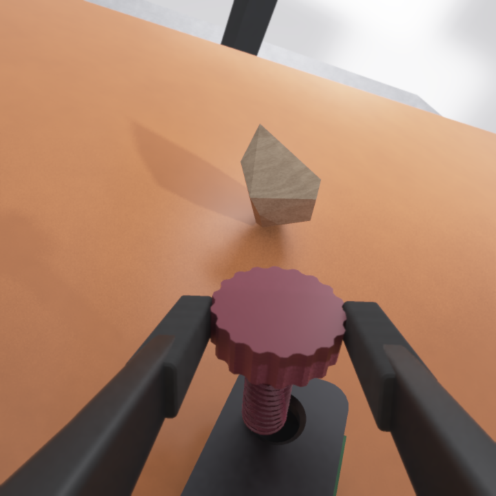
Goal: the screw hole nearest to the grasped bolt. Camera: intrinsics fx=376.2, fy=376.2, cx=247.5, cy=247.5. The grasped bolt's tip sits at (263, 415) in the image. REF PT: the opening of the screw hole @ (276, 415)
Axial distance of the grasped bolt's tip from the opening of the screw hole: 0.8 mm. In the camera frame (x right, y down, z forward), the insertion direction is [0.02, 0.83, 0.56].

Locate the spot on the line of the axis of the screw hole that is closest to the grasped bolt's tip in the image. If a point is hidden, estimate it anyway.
(276, 414)
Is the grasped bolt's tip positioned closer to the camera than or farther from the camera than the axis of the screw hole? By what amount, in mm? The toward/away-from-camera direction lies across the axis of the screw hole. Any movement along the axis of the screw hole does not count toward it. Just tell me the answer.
Closer, 0.5 mm
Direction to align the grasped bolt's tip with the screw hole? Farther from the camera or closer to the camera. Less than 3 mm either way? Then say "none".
none
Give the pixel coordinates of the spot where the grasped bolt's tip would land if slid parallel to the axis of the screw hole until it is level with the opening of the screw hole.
(263, 416)
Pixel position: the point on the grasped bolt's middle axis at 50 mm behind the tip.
(278, 306)
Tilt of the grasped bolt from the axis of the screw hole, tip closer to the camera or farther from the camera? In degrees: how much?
Closer, 2°
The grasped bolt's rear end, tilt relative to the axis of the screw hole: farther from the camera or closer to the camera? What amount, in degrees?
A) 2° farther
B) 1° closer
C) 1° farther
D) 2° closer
A
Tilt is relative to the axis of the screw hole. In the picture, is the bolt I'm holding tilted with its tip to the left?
Yes
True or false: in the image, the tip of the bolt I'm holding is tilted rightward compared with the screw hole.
False
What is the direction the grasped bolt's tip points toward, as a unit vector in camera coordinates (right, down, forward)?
[-0.06, 0.85, 0.52]
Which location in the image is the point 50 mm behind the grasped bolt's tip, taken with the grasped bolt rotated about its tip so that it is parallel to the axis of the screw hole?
(263, 310)
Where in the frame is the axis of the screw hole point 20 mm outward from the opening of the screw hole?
(277, 379)
